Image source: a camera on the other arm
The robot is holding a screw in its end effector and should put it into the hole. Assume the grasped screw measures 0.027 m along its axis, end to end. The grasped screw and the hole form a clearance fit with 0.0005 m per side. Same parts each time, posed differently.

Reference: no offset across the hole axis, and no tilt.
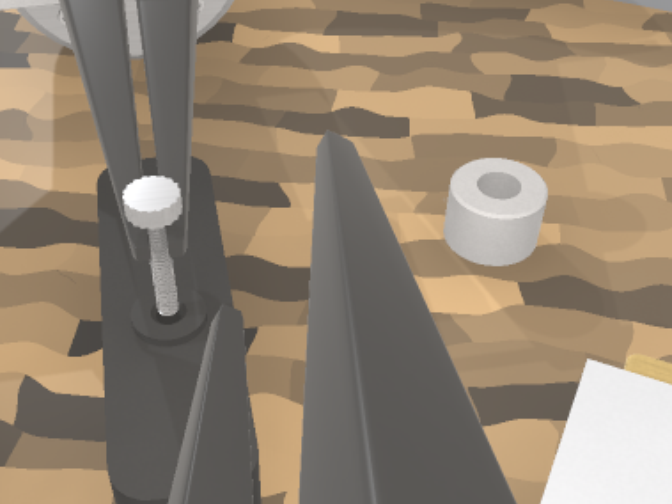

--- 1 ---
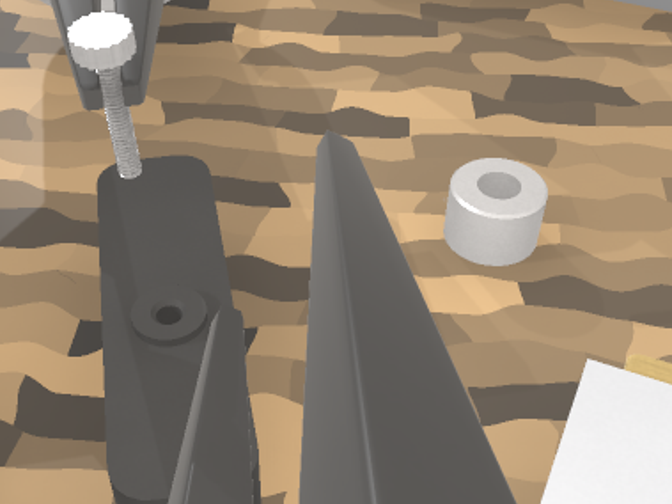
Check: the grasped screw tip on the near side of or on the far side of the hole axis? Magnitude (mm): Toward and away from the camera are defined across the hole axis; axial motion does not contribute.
5.7 mm to the far side
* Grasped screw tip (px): (130, 171)
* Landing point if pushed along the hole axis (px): (150, 292)

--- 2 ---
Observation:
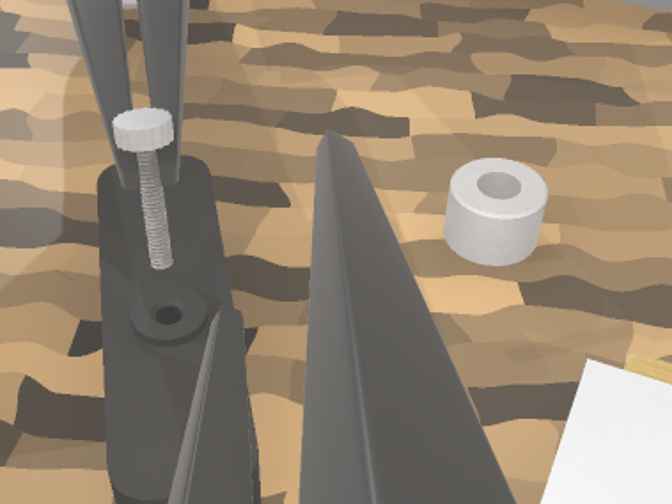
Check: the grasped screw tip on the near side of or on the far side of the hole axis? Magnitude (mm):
0.4 mm to the far side
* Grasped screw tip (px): (161, 263)
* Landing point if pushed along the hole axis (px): (168, 310)

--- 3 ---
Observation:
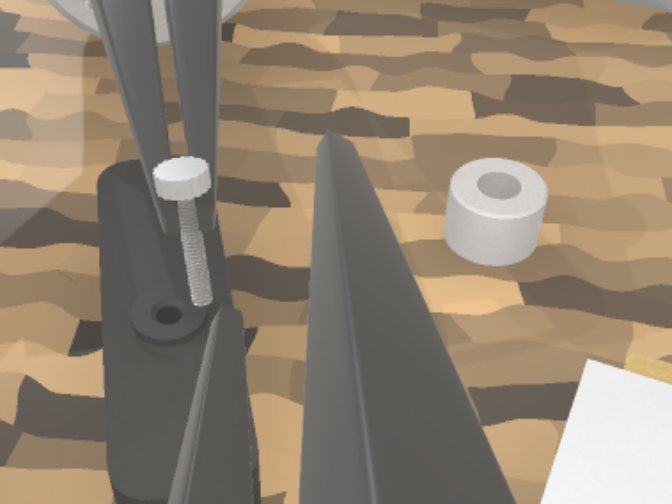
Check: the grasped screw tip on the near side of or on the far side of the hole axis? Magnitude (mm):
1.2 mm to the far side
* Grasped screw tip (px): (202, 300)
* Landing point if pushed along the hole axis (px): (202, 302)

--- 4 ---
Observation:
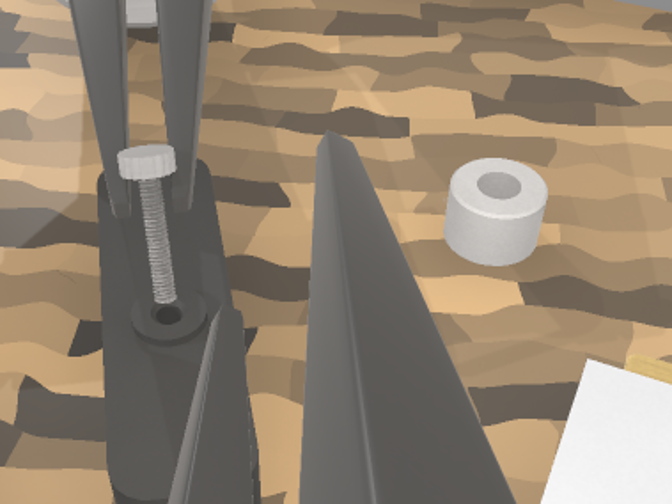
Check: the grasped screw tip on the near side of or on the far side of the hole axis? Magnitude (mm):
1.9 mm to the near side
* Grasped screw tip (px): (165, 299)
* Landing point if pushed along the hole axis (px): (168, 318)

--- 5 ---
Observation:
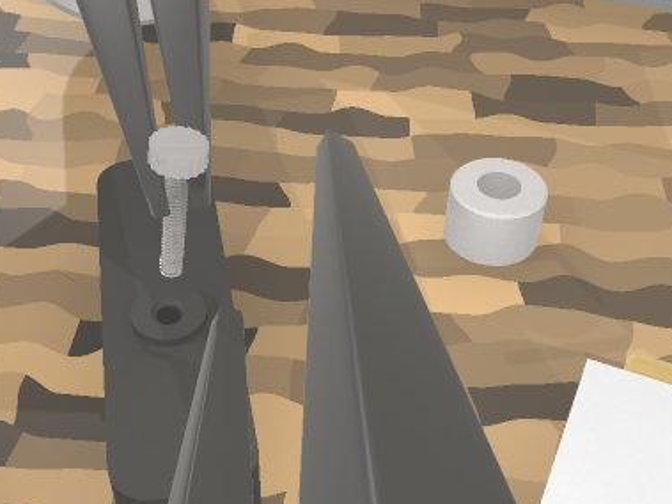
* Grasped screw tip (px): (171, 270)
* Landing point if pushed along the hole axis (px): (176, 311)
